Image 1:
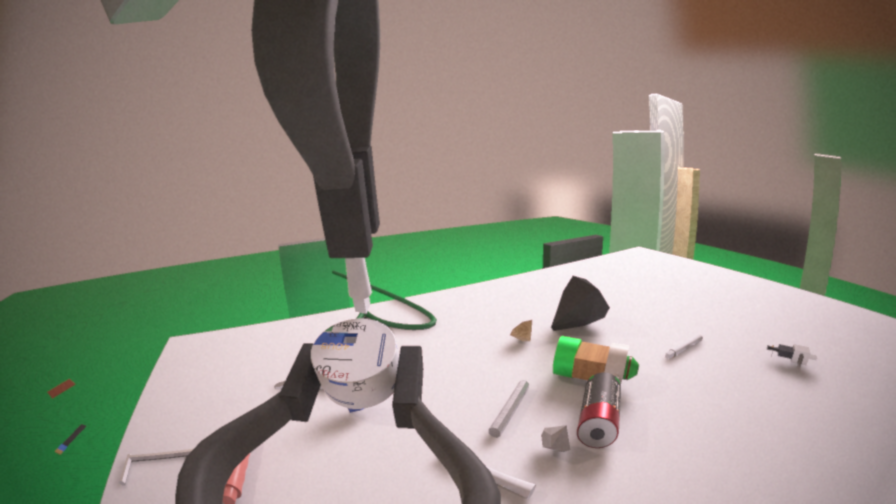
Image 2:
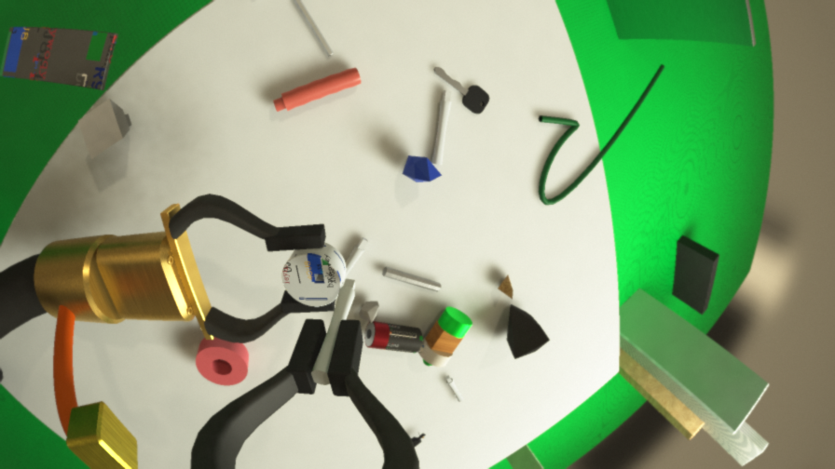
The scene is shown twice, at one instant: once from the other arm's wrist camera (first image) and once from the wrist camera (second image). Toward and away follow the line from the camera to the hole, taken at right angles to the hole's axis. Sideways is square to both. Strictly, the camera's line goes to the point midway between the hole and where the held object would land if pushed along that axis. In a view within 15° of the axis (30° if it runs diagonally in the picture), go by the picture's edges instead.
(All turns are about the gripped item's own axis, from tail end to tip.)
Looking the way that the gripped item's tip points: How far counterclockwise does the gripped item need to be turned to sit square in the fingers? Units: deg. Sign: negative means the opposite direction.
+9
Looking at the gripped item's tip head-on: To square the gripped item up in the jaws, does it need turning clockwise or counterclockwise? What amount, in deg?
Clockwise, 9 deg
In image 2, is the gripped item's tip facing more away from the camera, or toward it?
Away
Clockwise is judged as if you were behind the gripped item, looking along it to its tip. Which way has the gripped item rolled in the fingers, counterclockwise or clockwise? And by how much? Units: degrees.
Clockwise, 9 deg
